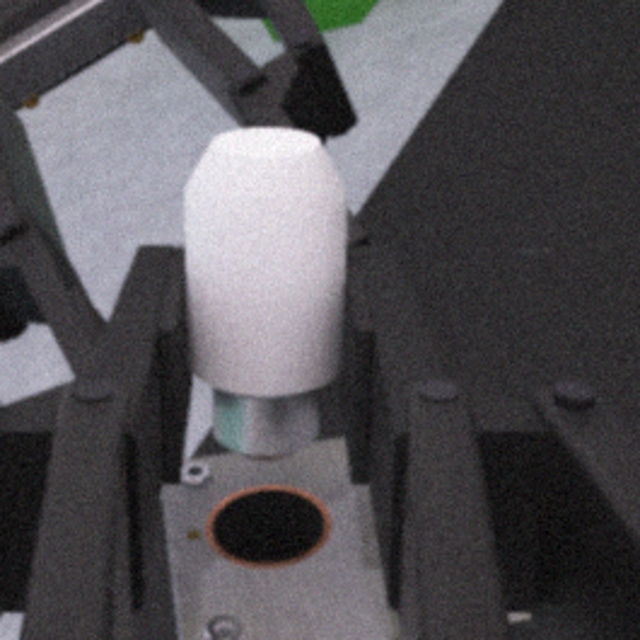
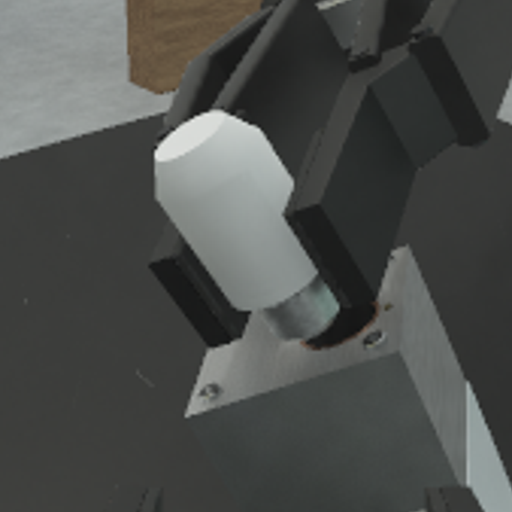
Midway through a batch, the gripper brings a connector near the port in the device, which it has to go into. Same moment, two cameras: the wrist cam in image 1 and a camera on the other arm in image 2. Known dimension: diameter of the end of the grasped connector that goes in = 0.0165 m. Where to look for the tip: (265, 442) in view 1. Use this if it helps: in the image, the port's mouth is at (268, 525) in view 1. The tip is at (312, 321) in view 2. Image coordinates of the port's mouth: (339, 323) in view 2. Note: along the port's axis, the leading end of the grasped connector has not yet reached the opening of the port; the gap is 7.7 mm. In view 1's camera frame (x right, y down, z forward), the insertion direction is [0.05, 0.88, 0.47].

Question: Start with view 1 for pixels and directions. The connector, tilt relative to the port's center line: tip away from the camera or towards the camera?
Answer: towards
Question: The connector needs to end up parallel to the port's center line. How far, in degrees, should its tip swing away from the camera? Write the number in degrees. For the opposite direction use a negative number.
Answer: +7
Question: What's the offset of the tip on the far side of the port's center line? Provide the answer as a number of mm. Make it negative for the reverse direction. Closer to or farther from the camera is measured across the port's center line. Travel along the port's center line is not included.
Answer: +10
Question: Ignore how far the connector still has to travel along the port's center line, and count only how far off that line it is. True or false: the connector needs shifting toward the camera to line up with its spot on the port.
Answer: True
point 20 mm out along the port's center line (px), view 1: (261, 415)
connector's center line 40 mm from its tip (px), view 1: (265, 196)
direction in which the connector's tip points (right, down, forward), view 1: [0.00, 0.93, 0.36]
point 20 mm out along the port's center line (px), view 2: (301, 245)
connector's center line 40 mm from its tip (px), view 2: (211, 168)
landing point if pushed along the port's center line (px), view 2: (327, 350)
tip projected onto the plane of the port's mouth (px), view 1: (268, 481)
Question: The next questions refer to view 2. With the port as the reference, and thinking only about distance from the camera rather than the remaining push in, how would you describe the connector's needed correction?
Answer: Further from the camera
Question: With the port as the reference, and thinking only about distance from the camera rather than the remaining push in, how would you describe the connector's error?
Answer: Closer to the camera than the target
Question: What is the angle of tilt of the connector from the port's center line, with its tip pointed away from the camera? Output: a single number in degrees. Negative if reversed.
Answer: +5
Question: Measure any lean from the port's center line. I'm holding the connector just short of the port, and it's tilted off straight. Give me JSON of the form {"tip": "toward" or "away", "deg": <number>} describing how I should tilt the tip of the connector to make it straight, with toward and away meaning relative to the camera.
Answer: {"tip": "toward", "deg": 5}
